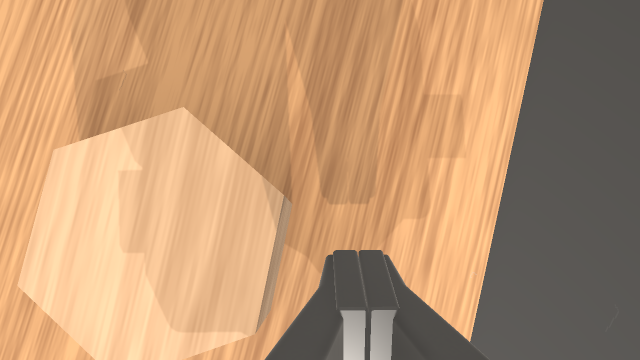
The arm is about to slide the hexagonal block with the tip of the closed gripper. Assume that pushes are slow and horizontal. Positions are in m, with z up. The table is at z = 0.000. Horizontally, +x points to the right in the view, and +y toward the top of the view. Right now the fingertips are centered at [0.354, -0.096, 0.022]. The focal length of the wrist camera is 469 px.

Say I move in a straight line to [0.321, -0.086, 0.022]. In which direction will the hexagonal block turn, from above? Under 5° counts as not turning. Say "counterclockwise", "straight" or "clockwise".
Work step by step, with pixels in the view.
The push goes from [356, 292] to [237, 257].
In the view, it goes mostly left.
The center of mass is at [174, 239]. Projected to the push's height, it's at [169, 239].
The push's line passes through the center of mass.
Pushing left, through the center of mass, slides it with almost no turn.
Answer: straight

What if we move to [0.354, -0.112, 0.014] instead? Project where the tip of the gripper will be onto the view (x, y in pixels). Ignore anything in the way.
[355, 346]

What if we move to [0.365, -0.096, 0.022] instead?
[398, 293]
